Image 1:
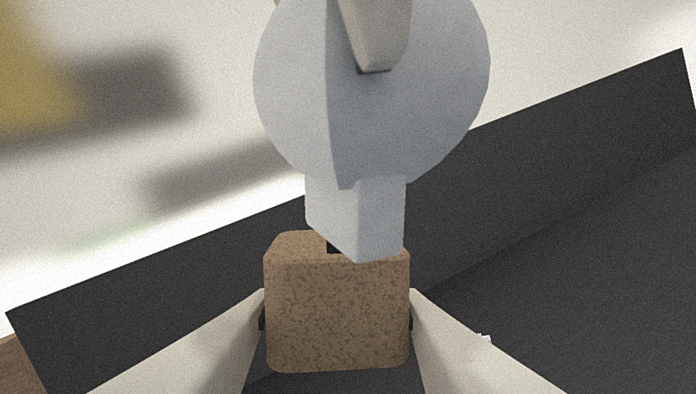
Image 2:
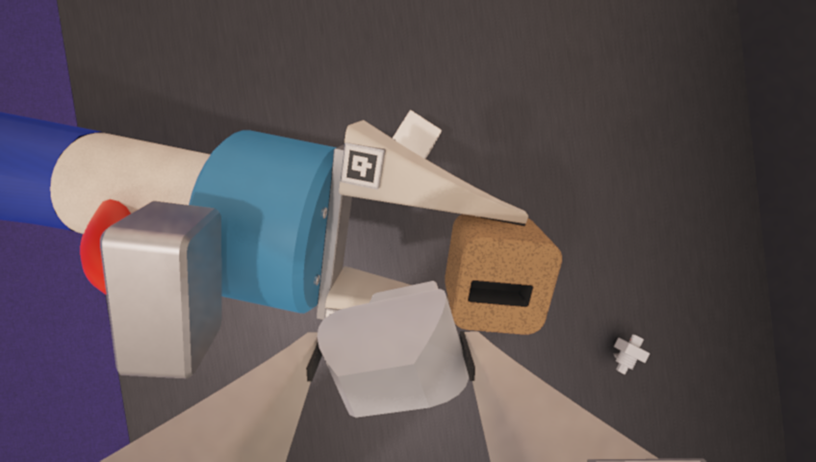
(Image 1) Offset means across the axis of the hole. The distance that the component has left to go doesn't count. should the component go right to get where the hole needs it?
no

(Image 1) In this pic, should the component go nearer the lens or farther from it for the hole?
Farther

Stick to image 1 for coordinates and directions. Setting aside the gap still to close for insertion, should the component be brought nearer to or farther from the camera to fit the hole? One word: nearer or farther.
farther

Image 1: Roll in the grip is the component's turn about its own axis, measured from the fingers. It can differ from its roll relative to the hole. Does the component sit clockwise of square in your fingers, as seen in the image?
No

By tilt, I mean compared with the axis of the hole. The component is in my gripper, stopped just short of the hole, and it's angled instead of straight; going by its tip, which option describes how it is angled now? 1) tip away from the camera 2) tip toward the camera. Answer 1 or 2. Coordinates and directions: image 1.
1

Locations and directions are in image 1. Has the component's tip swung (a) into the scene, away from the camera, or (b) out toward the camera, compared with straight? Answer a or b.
a

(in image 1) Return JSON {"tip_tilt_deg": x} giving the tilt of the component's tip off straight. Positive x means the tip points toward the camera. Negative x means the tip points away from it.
{"tip_tilt_deg": -8}

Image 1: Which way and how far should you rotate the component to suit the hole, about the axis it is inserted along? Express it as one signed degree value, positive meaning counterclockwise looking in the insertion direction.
-23°

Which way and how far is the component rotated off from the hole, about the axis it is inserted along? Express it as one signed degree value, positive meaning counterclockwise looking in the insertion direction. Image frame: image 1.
+23°
